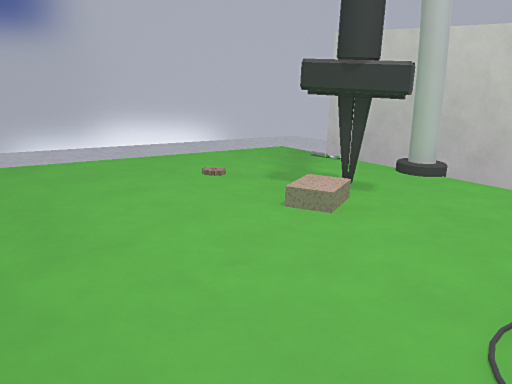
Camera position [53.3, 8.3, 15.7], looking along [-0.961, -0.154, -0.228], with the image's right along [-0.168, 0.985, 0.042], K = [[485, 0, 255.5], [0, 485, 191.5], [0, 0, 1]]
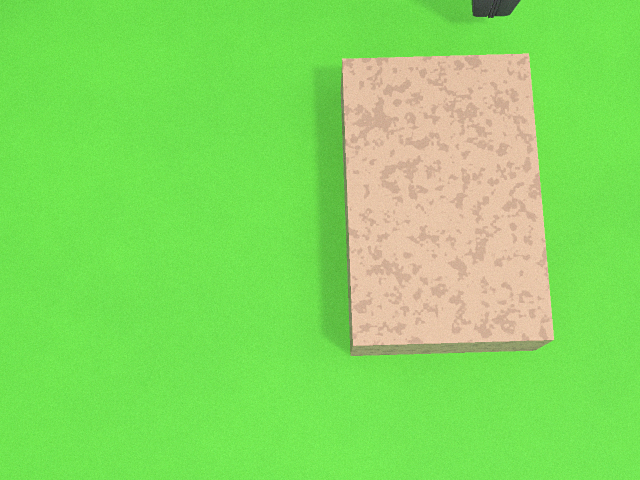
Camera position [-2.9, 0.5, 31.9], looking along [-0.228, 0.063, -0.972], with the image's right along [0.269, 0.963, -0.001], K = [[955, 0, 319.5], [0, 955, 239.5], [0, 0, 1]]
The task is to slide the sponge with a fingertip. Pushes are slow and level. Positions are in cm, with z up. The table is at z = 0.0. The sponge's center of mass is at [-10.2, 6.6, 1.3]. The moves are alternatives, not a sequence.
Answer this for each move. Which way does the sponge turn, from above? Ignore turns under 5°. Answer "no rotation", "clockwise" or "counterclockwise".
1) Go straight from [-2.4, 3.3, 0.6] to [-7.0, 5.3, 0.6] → no rotation
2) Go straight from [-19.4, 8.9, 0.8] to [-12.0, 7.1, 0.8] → no rotation
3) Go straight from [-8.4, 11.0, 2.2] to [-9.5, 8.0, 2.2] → no rotation
